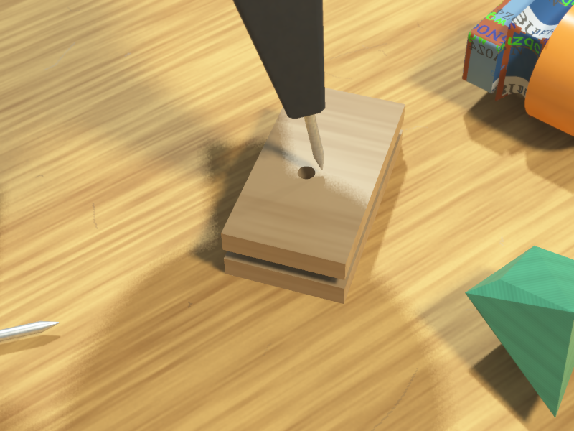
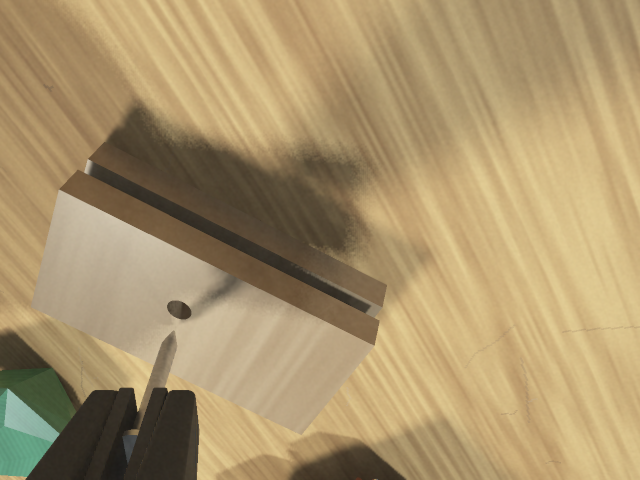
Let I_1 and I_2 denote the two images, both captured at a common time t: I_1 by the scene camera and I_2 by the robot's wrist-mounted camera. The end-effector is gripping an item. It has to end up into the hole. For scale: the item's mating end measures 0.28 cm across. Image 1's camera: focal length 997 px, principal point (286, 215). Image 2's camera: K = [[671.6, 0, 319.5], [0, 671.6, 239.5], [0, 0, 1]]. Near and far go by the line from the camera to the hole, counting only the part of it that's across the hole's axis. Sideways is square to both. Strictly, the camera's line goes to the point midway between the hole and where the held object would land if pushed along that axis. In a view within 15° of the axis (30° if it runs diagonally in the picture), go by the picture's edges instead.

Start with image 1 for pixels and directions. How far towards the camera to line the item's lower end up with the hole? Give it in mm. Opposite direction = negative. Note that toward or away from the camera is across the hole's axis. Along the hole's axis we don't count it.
-0.4
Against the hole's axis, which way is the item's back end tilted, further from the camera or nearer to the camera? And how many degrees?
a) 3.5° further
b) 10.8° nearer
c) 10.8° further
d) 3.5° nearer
c
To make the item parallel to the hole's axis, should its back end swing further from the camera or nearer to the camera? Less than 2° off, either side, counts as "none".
Nearer
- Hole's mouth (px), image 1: (306, 172)
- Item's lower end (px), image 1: (322, 169)
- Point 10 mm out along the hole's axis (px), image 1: (306, 144)
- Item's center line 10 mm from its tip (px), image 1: (314, 136)
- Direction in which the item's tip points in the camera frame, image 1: [0.21, 0.77, 0.60]
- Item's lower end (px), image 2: (173, 331)
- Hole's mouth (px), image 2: (179, 310)
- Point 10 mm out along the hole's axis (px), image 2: (156, 351)
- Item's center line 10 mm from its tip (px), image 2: (162, 367)
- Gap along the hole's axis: 1.6 mm
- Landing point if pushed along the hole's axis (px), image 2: (177, 325)
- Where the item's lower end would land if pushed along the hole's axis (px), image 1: (322, 173)
